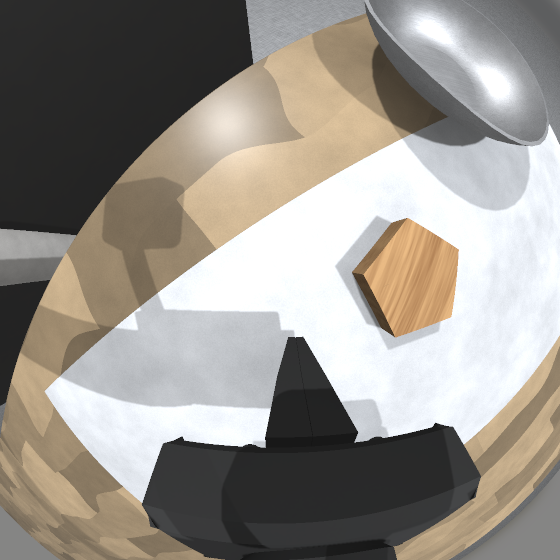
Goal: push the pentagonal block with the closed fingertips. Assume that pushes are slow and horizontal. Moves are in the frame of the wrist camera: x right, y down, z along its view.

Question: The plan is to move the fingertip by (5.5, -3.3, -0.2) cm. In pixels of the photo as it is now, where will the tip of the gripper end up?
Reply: (390, 289)

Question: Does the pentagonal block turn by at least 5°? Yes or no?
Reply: No
